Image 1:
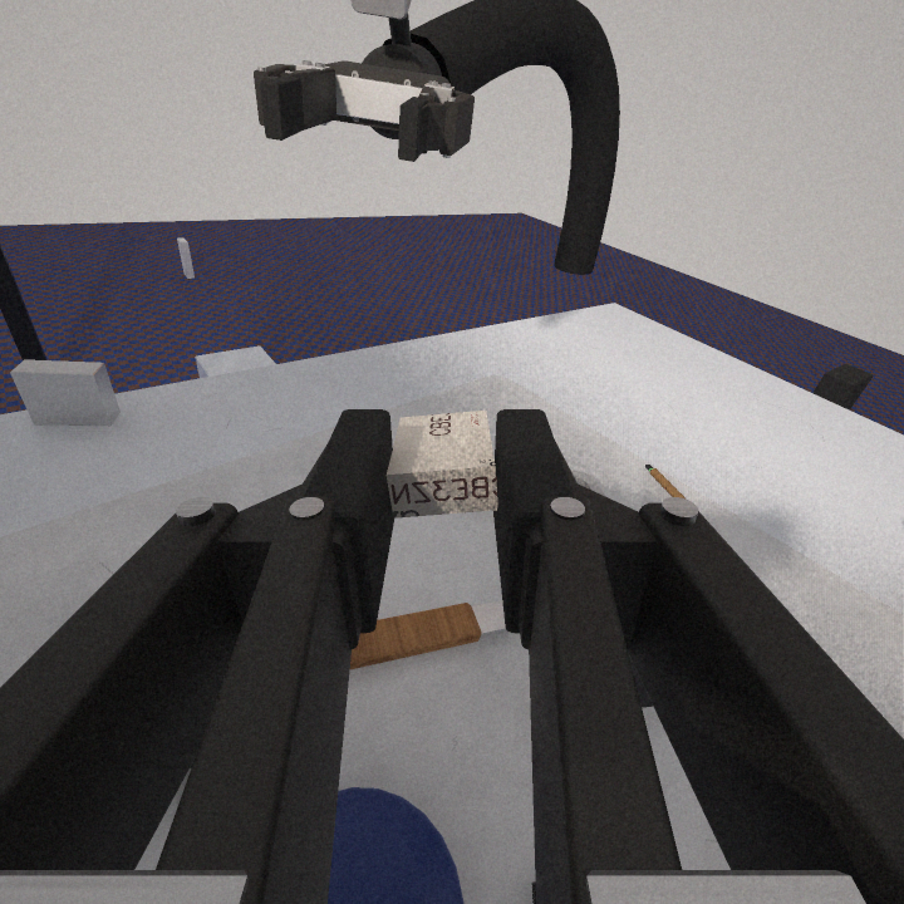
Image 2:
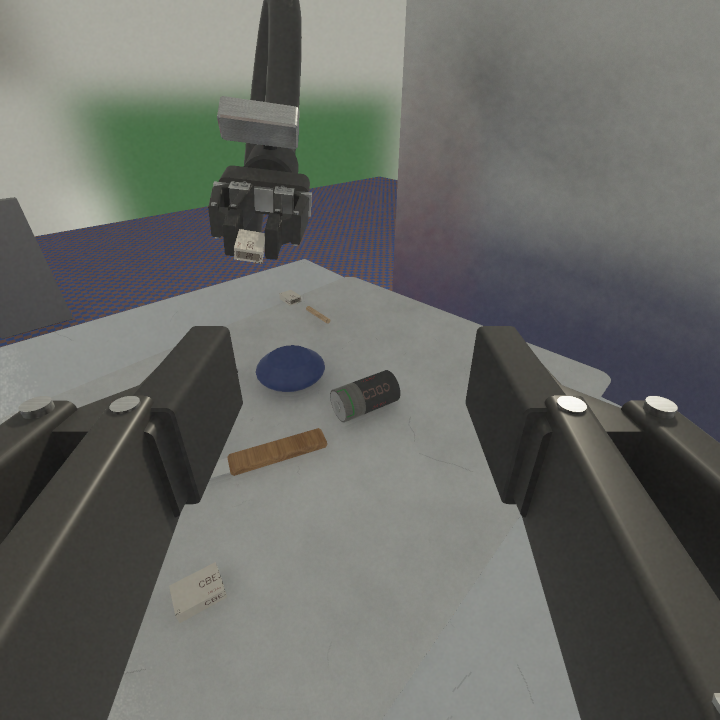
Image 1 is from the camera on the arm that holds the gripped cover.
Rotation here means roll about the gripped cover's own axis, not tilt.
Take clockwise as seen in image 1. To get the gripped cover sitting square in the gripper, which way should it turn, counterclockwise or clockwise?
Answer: clockwise
